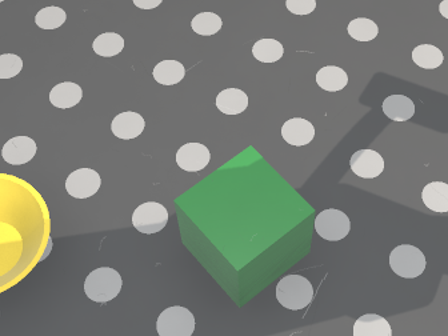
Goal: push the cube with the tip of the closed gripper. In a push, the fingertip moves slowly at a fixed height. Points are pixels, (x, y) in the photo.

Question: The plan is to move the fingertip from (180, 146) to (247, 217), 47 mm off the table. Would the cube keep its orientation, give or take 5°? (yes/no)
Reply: yes
